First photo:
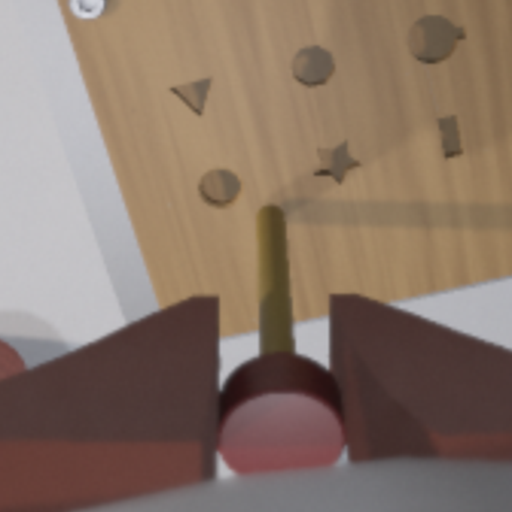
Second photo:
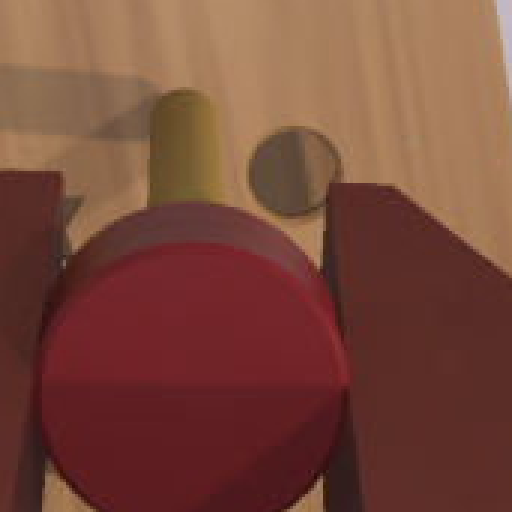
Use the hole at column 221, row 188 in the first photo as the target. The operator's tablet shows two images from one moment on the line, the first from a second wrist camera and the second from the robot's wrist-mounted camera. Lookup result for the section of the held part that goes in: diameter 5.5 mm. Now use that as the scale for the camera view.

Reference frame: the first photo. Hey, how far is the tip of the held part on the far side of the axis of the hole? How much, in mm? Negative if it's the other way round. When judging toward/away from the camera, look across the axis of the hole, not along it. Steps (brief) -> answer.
The first photo: tip at [270, 216], hole at [221, 188]
The second photo: tip at [183, 119], hole at [291, 175]
Let g be the gap along the axis, d the offset away from the first photo's camera, and s the offset to the right in the first photo
s ≈ 9.2 mm
In the first photo it looks 5.2 mm out along the axis: 0.44 g + 0.89 d - 0.05 s = 5.2
In the second photo it looks -6.3 mm out along the axis: 0.21 g - 0.96 d - 0.2 s = -6.3
Solving: g = 2.4 mm, d = 5.2 mm
=> 5.2
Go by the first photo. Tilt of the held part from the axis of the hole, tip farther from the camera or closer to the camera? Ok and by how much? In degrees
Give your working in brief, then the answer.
If it were straight, the held part would be seen about 28° from end-on
It's seen about 26° from end-on
Its tail end leans 28 - 26 = 2° closer to the camera, so its tip points farther from the camera
=> 2° farther
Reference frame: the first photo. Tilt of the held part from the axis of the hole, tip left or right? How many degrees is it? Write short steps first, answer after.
Tip at [270, 216]
50 mm back along its center line: [278, 361]
If it were straight, that would be at [282, 370]
The difference has a component of 4.1 px left
At about 6.67 px/mm, that's 4.1 / 6.67 = 0.6 mm
Its tail end leans asin(0.6 / 50) = 1° that way, so its tip points right
=> 1° right
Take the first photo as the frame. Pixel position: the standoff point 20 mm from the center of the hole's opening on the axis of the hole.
[221, 239]
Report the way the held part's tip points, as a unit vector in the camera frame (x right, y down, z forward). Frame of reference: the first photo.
[0.06, -0.44, 0.90]
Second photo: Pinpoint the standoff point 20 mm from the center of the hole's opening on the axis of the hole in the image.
[301, 230]
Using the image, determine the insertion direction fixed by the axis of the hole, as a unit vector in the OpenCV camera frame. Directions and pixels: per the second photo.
[0.04, -0.30, 0.95]
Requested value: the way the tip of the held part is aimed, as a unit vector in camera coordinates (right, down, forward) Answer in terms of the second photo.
[0.03, -0.33, 0.94]
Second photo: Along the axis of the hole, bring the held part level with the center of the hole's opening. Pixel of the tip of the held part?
[184, 114]
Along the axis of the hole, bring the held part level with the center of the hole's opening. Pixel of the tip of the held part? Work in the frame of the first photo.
[270, 210]
